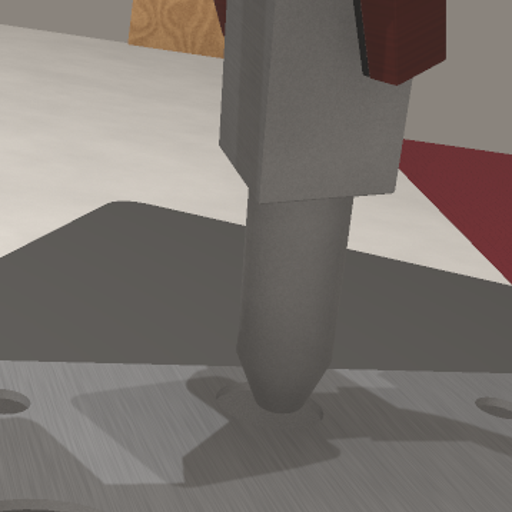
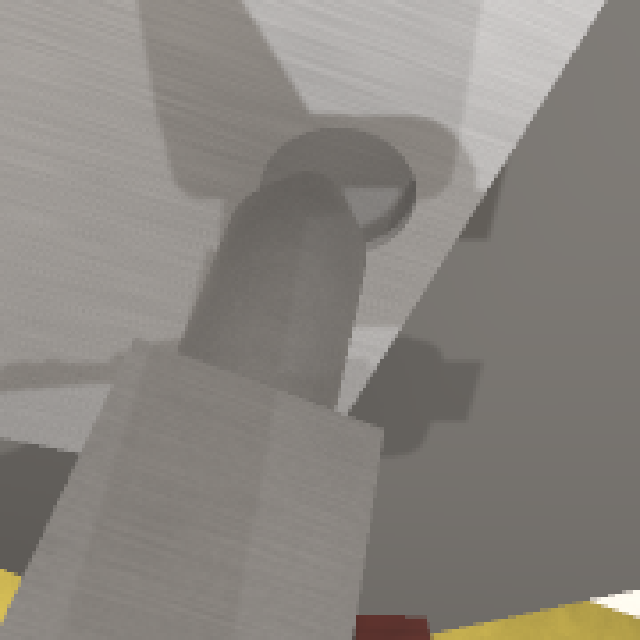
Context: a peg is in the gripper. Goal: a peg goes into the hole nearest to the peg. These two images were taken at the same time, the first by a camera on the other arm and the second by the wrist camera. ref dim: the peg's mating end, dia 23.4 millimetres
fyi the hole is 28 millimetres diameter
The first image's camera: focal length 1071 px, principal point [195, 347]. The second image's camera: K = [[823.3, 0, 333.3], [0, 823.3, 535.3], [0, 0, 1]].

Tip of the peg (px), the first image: [279, 398]
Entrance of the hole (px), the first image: [269, 404]
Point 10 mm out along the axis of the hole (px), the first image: [276, 369]
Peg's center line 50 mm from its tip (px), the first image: [298, 220]
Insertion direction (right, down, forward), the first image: [-0.15, 0.92, 0.36]
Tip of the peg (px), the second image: [310, 206]
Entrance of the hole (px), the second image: [338, 197]
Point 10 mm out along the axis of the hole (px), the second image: [336, 237]
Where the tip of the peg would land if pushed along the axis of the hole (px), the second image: [311, 189]
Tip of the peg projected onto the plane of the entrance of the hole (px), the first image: [276, 413]
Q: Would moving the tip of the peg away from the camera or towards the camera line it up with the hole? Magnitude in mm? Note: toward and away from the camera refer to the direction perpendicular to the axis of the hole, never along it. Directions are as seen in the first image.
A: Away, 4.6 mm
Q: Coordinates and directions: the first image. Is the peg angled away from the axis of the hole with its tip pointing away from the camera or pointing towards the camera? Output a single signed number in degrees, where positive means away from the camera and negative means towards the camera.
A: 13
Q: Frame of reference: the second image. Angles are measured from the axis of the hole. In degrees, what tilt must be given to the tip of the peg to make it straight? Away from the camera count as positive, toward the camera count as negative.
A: -12°
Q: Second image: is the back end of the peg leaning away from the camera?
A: no
